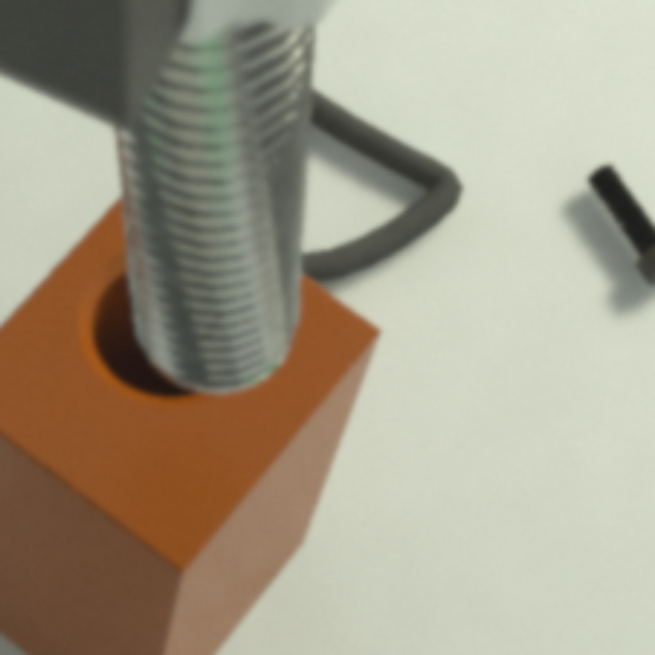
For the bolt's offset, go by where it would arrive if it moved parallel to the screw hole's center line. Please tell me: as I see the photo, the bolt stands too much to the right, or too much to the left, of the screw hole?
Too much to the right
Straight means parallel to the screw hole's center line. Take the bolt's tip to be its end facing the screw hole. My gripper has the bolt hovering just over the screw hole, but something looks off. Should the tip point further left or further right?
Further left.
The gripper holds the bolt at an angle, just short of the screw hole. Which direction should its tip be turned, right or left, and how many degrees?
Left, 5.1 degrees
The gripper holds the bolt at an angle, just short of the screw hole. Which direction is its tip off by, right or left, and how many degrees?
Right, 5.1 degrees
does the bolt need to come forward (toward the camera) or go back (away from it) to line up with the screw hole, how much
back, 14 mm
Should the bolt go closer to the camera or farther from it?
Farther
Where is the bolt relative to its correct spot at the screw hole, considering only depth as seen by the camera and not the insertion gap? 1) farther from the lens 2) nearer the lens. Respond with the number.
2
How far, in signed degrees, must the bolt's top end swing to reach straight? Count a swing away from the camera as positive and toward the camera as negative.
+4.6°
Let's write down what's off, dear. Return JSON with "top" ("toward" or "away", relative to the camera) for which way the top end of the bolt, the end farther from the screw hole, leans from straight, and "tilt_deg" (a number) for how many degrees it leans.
{"top": "toward", "tilt_deg": 4.6}
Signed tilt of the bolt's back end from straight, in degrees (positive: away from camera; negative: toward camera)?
-4.6°
